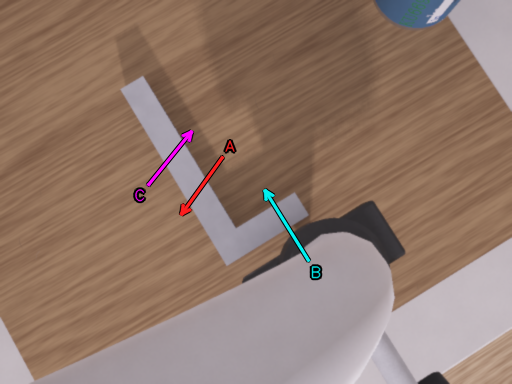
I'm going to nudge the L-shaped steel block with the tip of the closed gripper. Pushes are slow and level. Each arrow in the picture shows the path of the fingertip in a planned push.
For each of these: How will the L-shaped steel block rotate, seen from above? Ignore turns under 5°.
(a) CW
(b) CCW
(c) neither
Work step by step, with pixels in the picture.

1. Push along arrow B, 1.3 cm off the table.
Center of mass: [207, 183]
Path: [308, 260] to [265, 190]
Looking along the push, its line passes 3.7 cm right of the center of mass.
Pushing on the right turns it counterclockwise.
Answer: b
